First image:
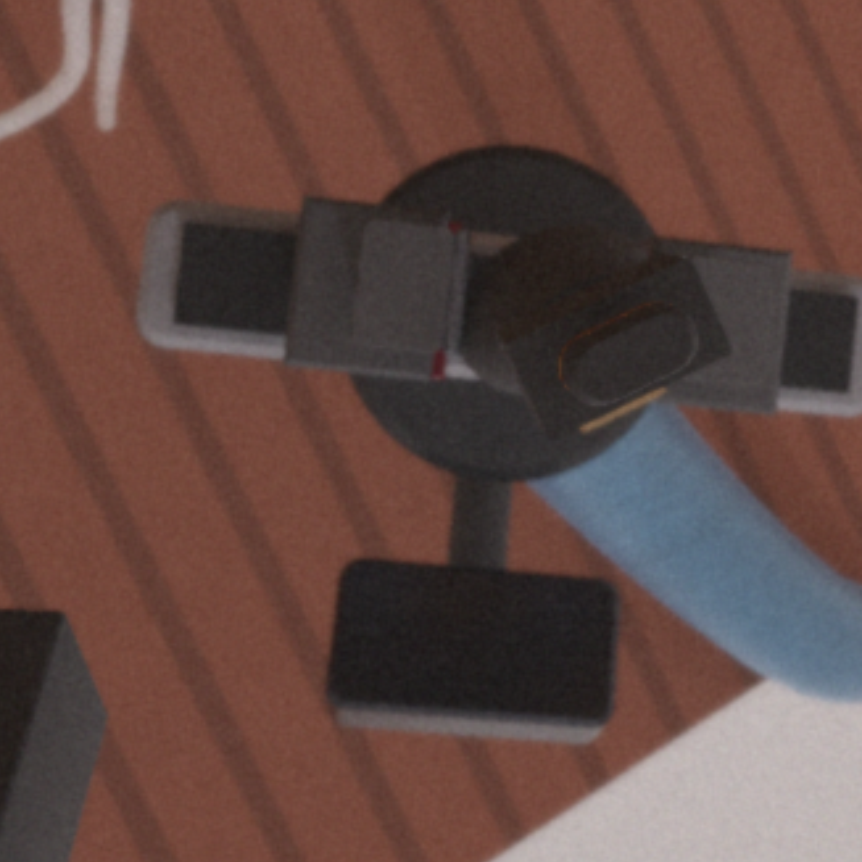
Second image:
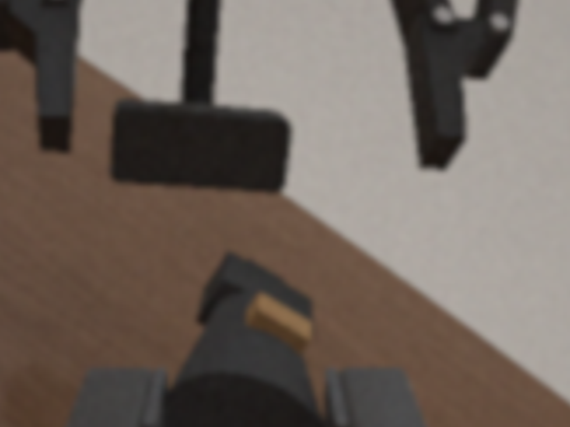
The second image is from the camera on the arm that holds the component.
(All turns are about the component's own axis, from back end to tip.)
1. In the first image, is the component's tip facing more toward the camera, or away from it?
Toward
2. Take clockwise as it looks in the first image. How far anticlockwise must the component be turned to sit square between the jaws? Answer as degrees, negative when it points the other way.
-32
